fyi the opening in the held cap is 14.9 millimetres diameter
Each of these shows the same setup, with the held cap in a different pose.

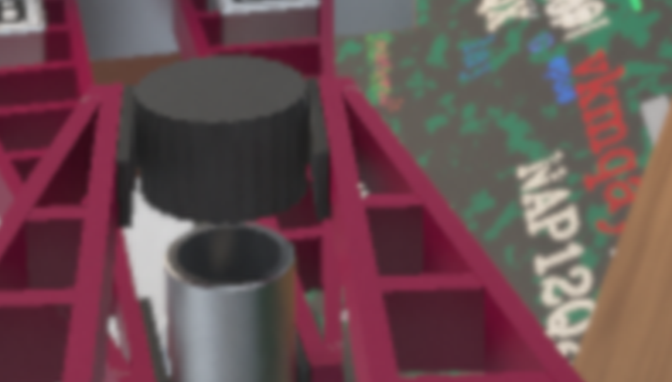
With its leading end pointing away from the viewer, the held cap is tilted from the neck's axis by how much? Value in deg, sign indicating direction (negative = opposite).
-2

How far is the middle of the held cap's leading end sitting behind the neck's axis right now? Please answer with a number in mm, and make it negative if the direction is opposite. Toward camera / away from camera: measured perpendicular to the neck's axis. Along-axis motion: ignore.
4.9

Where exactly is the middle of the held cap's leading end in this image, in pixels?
(223, 185)

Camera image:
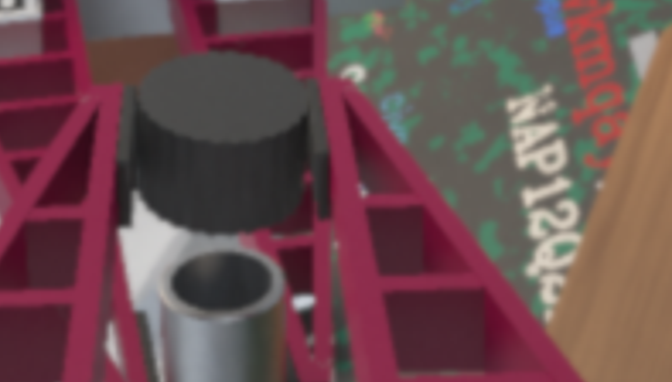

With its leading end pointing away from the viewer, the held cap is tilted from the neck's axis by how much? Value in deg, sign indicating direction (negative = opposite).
3

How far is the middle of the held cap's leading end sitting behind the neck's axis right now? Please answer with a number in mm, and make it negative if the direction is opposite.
2.2

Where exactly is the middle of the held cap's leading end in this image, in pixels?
(219, 184)

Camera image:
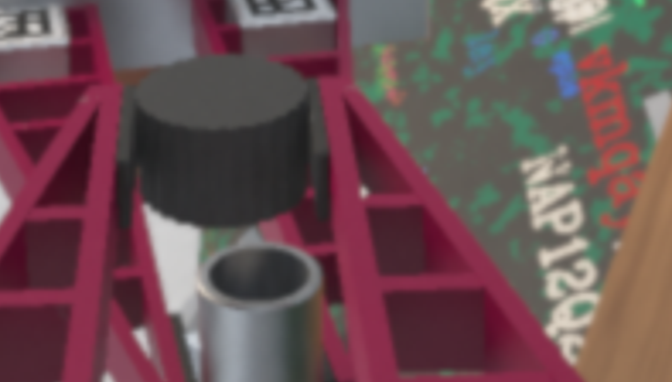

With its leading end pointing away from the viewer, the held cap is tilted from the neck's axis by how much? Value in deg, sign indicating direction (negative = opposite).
0

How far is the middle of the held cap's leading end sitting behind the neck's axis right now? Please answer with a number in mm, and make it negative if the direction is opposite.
-0.7

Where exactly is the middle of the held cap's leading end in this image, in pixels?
(223, 185)

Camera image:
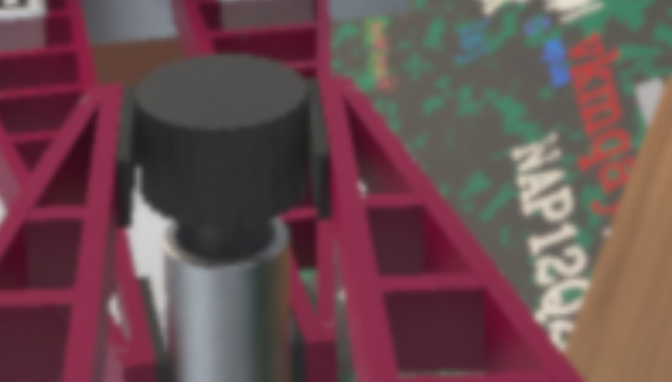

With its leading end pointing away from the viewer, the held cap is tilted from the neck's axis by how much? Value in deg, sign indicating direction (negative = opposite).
0

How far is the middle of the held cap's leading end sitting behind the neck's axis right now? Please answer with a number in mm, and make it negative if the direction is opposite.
0.0

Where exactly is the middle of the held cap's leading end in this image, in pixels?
(223, 185)

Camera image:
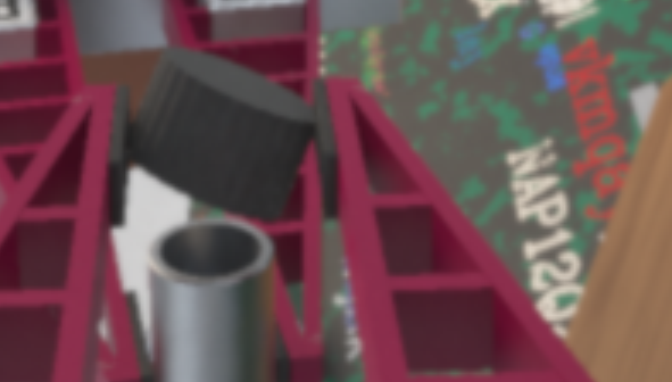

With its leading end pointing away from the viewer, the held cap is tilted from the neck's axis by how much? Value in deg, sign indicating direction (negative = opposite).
-13

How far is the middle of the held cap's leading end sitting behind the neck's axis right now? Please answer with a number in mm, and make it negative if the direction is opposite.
-1.7

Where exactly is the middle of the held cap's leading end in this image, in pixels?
(201, 179)

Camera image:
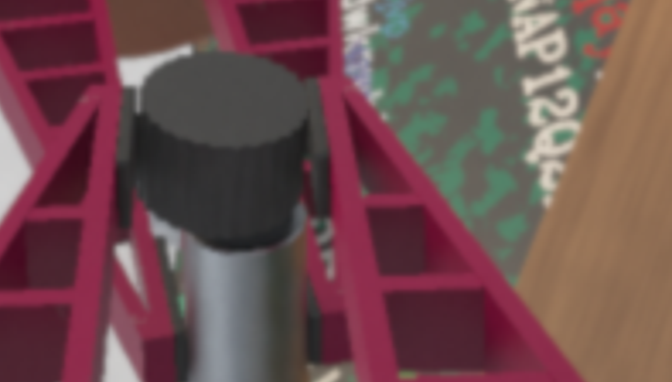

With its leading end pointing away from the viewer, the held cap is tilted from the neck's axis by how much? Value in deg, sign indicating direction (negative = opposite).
1

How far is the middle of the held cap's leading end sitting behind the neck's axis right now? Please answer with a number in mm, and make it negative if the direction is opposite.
0.8

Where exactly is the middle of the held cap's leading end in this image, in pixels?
(217, 184)

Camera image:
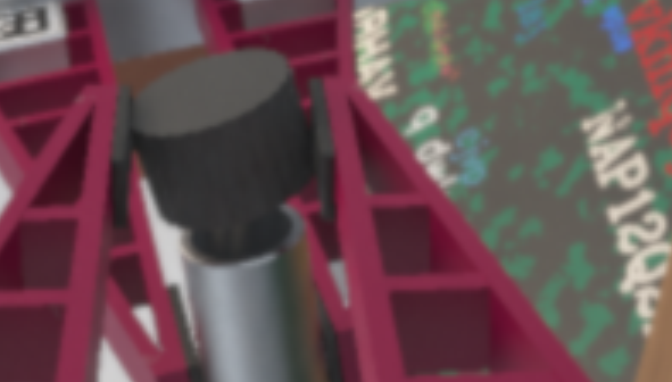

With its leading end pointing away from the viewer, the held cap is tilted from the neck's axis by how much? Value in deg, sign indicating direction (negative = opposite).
-1

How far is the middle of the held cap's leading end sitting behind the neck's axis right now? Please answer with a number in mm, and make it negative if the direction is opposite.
1.5

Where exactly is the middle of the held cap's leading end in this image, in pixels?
(237, 182)
